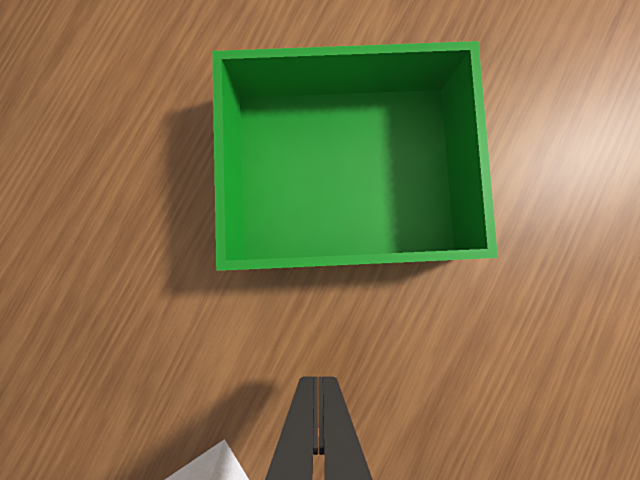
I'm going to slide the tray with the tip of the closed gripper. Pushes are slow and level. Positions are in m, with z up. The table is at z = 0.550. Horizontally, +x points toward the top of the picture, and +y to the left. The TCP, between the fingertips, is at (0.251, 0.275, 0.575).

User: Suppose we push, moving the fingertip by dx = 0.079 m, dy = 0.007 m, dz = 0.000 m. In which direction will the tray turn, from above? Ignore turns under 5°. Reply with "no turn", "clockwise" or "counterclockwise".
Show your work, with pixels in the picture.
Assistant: The push goes from (318, 379) to (302, 199).
In the picture, it goes mostly up.
The center of mass is at (346, 168). Projected to the push's height, it's at (349, 158).
The push's line passes left of the center of mass.
Pushing up, left of the center of mass, turns it clockwise.
Answer: clockwise

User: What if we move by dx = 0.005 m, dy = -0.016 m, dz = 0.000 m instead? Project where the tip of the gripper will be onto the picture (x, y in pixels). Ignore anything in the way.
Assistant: (355, 368)
